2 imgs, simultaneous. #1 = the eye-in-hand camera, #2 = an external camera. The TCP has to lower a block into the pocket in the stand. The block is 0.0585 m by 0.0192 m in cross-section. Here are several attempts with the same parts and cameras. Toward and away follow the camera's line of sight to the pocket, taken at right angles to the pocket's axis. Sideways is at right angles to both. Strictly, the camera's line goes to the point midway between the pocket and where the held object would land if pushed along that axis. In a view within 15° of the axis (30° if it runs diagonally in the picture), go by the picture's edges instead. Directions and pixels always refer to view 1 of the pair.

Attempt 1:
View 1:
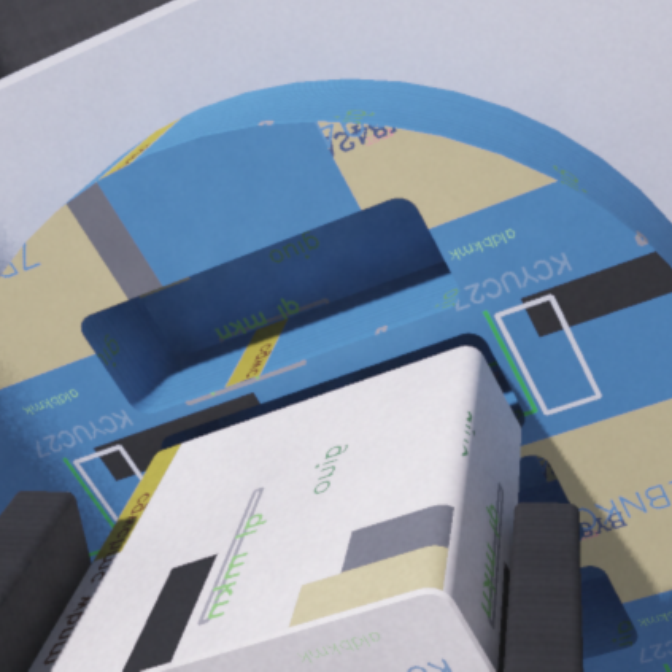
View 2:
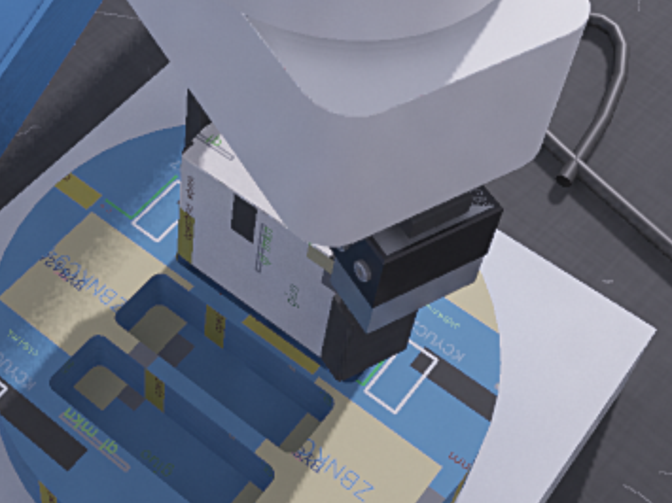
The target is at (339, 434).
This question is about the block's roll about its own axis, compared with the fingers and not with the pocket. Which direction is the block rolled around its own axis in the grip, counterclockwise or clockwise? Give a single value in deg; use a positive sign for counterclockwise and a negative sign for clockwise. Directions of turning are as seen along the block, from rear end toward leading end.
+22
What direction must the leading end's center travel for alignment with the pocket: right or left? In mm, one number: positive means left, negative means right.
0

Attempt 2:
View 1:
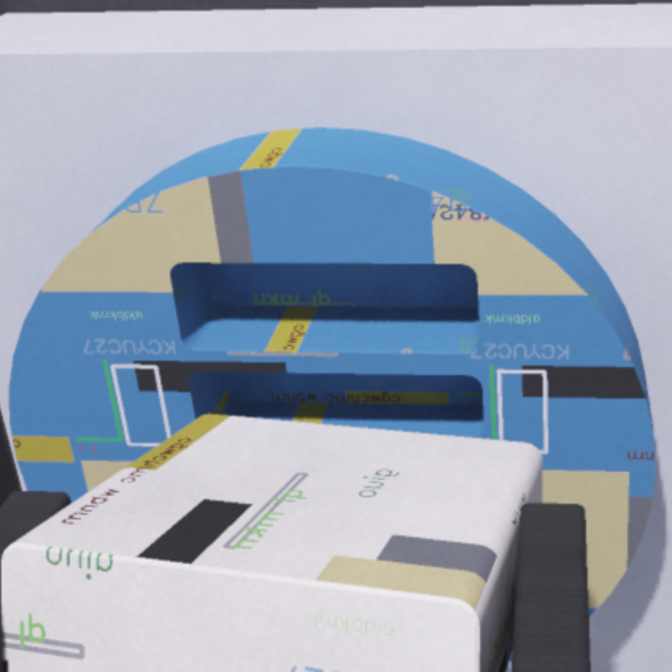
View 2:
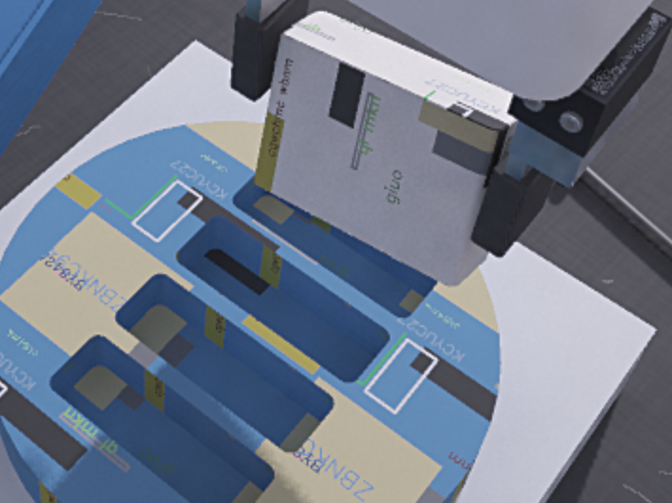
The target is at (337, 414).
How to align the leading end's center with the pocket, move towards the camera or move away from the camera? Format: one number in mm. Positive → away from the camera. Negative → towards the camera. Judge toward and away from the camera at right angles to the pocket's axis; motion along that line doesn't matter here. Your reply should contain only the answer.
+17
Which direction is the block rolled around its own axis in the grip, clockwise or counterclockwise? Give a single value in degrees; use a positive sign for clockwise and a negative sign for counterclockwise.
+1
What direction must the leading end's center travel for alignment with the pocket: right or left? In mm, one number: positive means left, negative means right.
+8

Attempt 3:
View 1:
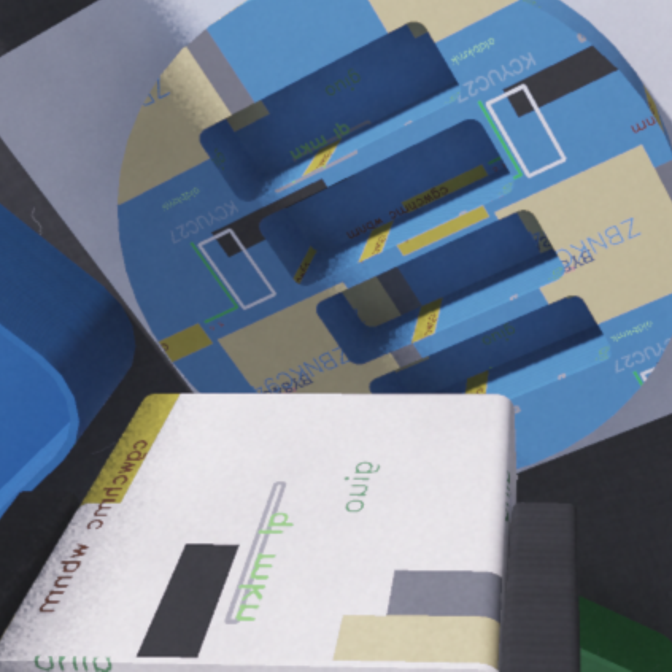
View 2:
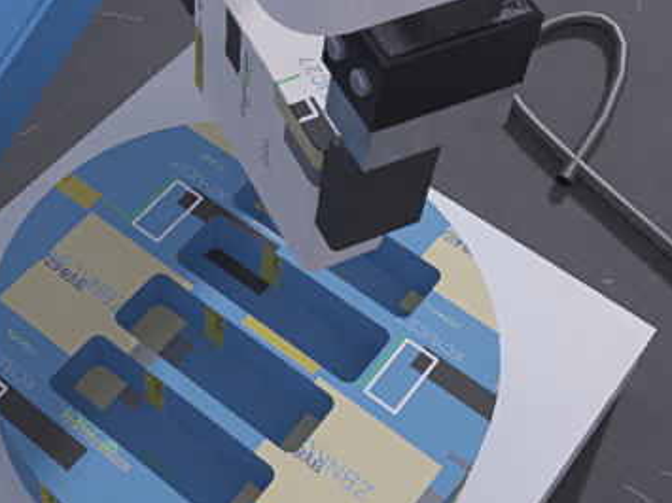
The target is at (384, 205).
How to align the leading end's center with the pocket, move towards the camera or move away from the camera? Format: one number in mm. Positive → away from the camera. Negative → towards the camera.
-5
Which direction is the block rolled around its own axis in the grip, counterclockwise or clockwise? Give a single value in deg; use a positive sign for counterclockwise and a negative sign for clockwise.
0
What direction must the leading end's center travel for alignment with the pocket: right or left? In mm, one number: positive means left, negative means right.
+6

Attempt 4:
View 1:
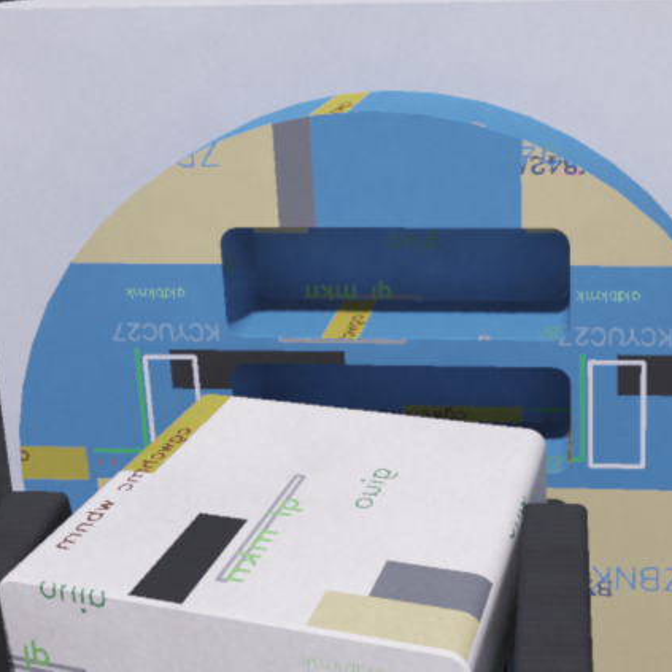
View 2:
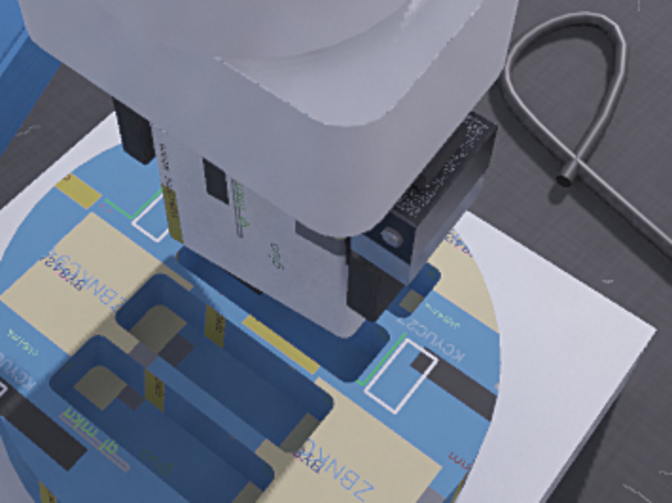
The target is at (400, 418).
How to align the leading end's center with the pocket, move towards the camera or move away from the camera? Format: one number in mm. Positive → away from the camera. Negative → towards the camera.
-1
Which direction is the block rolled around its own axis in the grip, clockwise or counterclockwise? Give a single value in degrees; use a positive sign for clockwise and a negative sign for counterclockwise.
0
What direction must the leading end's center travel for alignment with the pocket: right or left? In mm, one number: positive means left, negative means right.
-3

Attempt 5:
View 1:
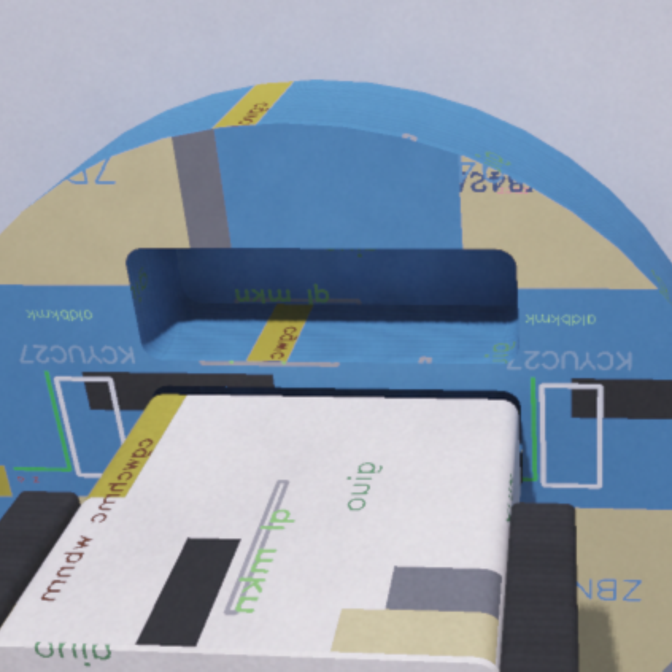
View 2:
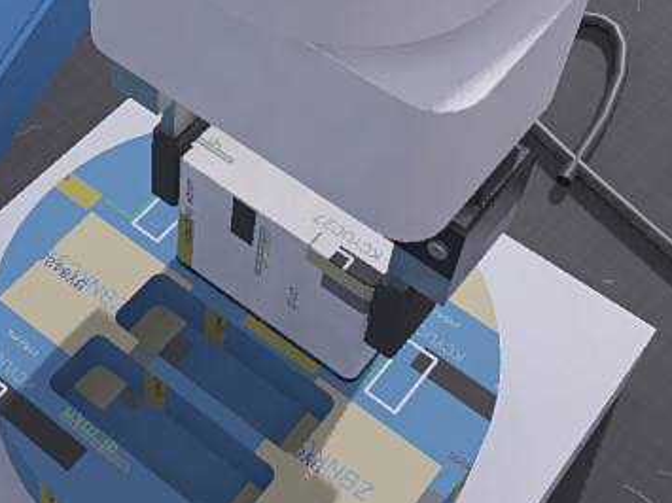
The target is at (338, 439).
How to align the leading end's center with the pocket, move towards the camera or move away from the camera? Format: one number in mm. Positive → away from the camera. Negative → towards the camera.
0
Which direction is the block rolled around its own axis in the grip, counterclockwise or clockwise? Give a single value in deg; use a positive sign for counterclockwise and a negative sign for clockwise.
0
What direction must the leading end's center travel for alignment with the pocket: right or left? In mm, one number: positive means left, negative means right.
0

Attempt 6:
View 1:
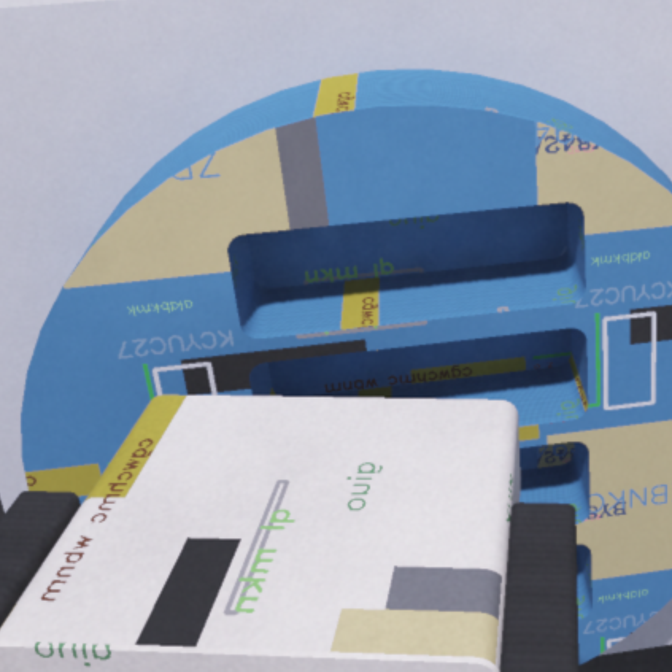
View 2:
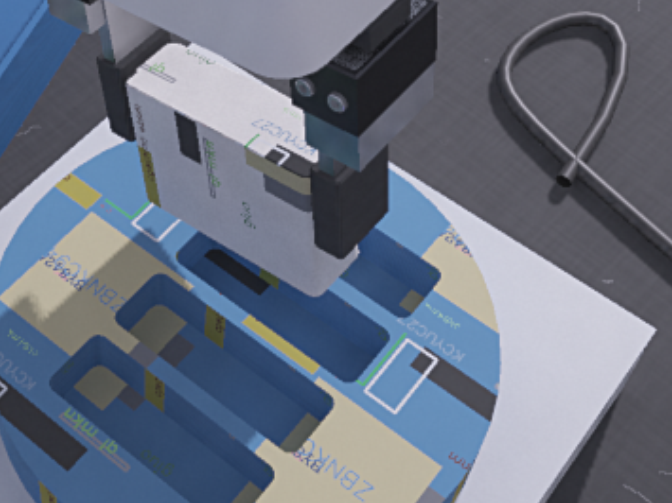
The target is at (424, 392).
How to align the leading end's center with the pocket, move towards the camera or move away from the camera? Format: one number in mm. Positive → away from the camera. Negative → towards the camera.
+2
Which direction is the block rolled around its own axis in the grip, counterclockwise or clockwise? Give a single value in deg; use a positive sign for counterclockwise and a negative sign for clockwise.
0
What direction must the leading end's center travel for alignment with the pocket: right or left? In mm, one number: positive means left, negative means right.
-15
